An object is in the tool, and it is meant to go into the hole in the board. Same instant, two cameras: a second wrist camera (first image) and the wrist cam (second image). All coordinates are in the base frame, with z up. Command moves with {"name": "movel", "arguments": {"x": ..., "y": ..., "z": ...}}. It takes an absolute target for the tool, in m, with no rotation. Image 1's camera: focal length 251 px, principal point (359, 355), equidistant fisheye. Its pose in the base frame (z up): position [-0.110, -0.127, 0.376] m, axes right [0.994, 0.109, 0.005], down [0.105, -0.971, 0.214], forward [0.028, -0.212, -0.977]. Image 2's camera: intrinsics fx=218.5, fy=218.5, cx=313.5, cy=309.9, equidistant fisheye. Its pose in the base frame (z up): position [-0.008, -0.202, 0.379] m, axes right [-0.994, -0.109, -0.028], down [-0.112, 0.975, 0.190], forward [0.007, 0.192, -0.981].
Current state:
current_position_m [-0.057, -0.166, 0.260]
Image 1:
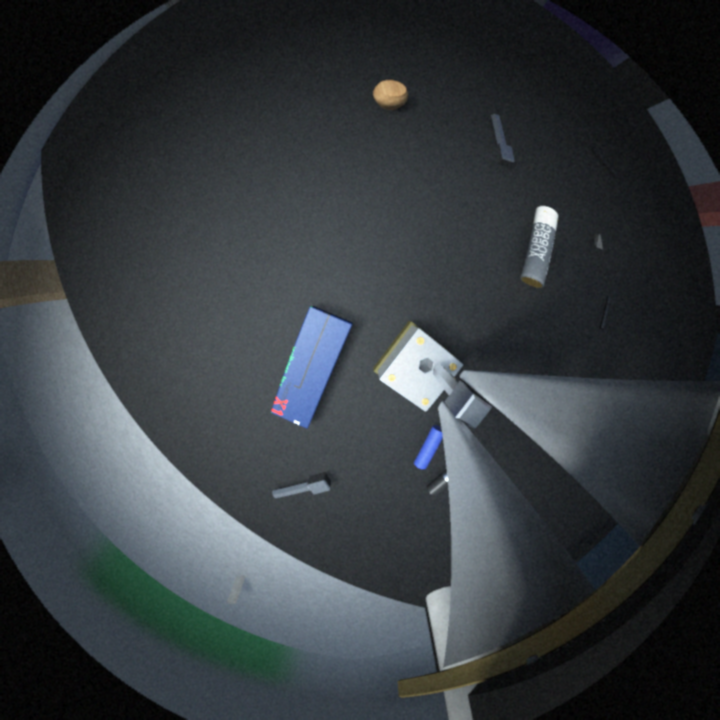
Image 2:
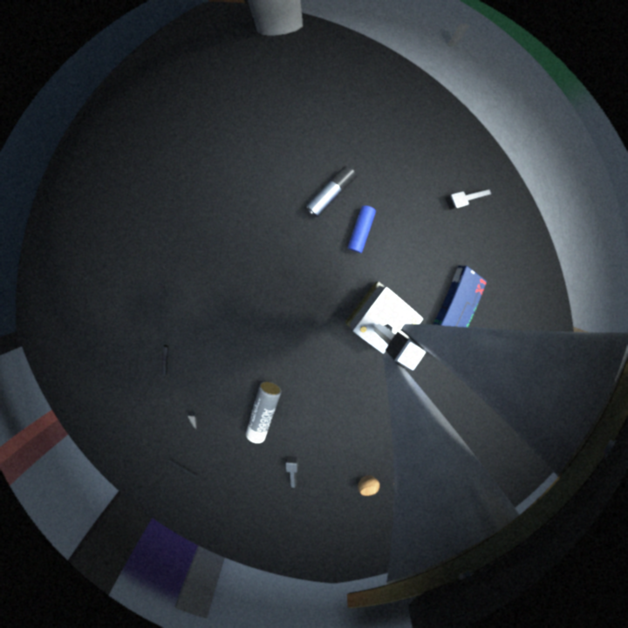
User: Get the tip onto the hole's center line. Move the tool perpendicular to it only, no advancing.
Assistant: {"name": "movel", "arguments": {"x": -0.065, "y": -0.164, "z": 0.260}}
